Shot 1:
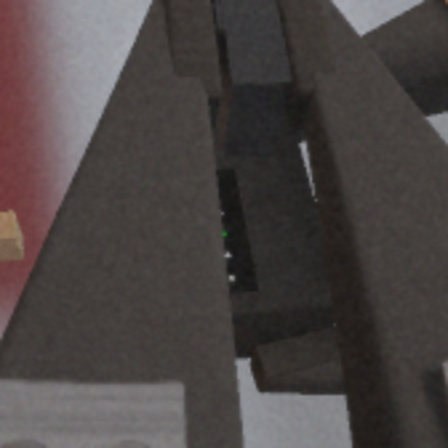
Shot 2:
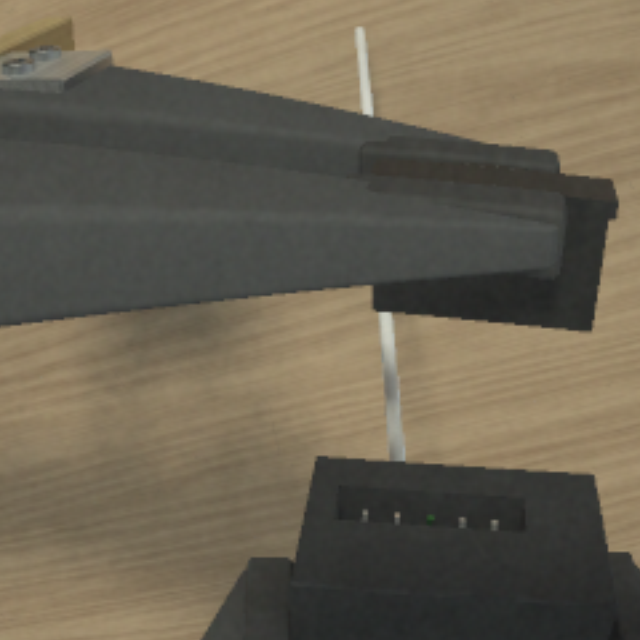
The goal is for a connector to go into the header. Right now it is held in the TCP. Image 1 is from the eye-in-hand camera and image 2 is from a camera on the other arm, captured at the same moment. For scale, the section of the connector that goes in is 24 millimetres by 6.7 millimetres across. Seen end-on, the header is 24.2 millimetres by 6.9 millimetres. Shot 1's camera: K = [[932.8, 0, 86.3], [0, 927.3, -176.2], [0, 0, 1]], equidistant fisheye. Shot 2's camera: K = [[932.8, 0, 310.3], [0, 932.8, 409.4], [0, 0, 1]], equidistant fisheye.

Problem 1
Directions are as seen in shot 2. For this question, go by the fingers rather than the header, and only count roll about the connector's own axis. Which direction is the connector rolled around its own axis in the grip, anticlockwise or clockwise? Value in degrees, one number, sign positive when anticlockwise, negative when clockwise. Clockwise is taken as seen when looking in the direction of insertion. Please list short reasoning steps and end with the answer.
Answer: Across its leading end, its midline runs from [375, 298] to [589, 319]
Square in the fingers, that would run from [375, 298] to [589, 319]
So it's rolled about 0°
So: 0
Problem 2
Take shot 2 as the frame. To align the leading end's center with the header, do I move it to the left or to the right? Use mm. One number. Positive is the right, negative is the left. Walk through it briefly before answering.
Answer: Leading end at [482, 308], header at [431, 508]
Gap along the axis ≈ 28.6 mm
Pushed straight in, it lands at [461, 509]
Its miss has a component of 30.3 px to the right
Scale that way ≈ 7.82 px/mm
Offset = 30.3 / 7.82 = 3.9 mm
So: -3.9
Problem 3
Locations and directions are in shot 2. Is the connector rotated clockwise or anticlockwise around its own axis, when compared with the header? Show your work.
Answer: Across its leading end, its midline runs from [375, 298] to [589, 319]
Matched to the header, that would run from [374, 301] to [588, 316]
So it's rolled about 4° clockwise
So: clockwise
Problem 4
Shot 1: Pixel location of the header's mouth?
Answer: [224, 228]
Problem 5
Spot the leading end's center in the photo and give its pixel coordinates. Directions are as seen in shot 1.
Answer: [238, 91]
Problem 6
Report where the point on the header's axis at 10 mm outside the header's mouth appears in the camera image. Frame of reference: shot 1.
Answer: [231, 192]
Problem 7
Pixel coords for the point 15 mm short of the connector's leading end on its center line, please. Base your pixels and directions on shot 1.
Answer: [249, 12]
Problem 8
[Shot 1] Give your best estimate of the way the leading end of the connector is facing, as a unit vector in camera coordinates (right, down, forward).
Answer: [0.01, 0.86, 0.52]
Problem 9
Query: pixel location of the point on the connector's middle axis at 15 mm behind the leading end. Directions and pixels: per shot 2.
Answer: [493, 180]
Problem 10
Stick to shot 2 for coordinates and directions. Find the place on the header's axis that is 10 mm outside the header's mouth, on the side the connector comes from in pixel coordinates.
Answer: [436, 444]
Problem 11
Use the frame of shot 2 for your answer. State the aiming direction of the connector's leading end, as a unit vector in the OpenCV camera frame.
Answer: [0.01, 0.83, 0.55]
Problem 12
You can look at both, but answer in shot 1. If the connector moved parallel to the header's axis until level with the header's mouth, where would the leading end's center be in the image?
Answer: [219, 209]
